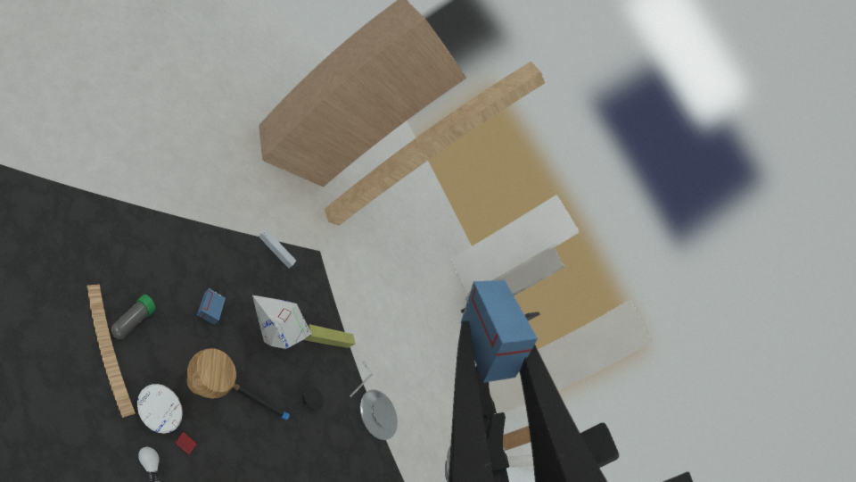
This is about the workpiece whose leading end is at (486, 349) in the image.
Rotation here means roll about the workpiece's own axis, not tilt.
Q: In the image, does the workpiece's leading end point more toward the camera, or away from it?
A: away

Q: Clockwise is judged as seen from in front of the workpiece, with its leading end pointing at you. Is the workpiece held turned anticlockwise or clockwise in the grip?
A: clockwise
